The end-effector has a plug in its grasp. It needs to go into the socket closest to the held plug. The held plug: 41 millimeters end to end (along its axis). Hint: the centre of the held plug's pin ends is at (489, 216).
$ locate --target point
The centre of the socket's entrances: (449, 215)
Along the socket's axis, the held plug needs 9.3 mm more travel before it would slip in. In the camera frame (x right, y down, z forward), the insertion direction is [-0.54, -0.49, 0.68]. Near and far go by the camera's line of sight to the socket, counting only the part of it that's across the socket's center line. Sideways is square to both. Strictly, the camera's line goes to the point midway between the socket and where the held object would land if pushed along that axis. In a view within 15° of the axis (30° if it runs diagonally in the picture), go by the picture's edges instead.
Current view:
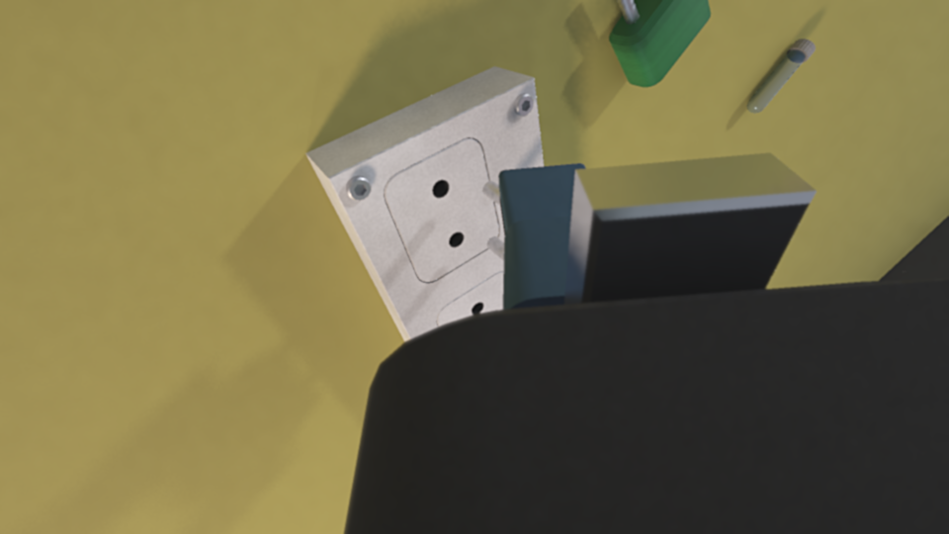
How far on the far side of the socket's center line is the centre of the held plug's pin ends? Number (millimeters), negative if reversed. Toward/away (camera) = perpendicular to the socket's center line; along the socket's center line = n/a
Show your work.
Leading end at (489, 216), socket at (449, 215)
Gap along the axis ≈ 9.3 mm
Pushed straight in, it lands at (472, 203)
Its miss has a component of 12.0 px away from the camera
Scale that way ≈ 2.53 px/mm
Offset = 12.0 / 2.53 = 4.7 mm
So: 4.7

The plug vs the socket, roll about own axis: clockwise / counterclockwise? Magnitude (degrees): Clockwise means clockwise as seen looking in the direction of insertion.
7° clockwise

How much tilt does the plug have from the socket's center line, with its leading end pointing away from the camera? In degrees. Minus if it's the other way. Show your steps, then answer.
If it were straight, the plug would be seen about 44° from end-on
It's seen about 47° from end-on
Its rear end leans 47 - 44 = 3° away from the camera, so its leading end points towards the camera
So: -3

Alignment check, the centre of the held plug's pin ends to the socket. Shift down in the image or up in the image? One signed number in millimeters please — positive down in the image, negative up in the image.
7.1
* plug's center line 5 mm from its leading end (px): (500, 223)
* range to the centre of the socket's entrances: 12.8 cm
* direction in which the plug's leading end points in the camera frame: [-0.56, -0.51, 0.65]
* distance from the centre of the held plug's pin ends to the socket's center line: 8.5 mm
